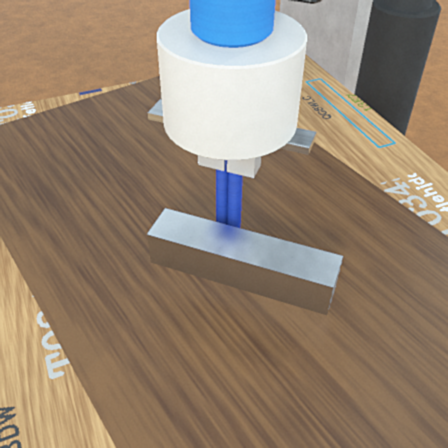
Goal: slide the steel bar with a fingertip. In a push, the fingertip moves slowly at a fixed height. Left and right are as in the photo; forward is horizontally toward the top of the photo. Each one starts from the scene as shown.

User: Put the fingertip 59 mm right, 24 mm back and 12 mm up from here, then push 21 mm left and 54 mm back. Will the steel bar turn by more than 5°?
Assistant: Yes

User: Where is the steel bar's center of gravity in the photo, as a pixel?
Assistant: [242, 259]

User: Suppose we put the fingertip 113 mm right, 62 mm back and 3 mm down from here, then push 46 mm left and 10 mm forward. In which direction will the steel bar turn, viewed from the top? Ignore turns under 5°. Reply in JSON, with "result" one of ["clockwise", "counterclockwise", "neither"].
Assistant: {"result": "neither"}

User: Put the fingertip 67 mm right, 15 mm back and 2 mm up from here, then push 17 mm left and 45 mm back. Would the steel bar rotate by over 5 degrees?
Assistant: Yes

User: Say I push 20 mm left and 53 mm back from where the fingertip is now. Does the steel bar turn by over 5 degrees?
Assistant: Yes.

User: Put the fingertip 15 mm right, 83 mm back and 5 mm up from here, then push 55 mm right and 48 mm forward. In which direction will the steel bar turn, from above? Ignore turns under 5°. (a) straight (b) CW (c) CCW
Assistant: c

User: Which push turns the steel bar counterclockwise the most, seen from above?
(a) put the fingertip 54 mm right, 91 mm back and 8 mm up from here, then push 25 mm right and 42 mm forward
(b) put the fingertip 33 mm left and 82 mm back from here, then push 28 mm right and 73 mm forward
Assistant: (a)

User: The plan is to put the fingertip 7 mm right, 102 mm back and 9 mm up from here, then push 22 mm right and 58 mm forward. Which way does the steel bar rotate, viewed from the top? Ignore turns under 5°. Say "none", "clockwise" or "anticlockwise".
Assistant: anticlockwise

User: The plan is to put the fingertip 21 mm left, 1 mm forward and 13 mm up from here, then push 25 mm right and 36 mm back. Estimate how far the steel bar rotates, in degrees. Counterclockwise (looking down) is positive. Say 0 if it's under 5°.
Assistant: 10

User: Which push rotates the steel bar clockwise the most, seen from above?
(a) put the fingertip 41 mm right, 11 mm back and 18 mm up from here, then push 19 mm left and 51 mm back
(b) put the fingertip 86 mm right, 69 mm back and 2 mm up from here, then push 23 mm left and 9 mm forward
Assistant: (a)
